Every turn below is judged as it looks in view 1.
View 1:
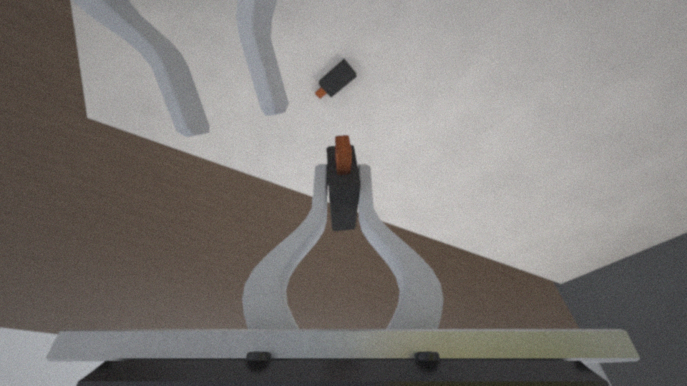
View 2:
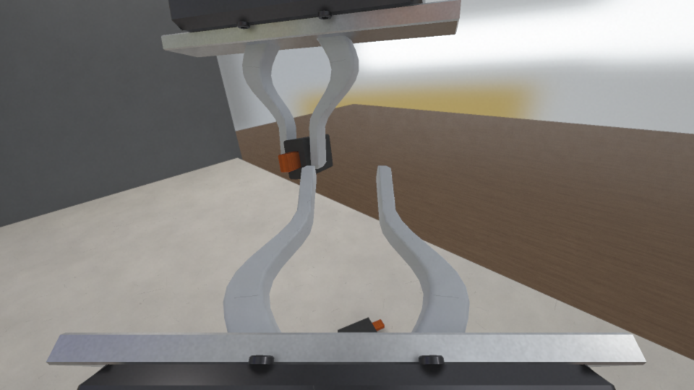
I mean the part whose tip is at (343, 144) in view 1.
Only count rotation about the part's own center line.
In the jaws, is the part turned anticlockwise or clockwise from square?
Anticlockwise

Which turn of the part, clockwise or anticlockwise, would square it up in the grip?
Clockwise
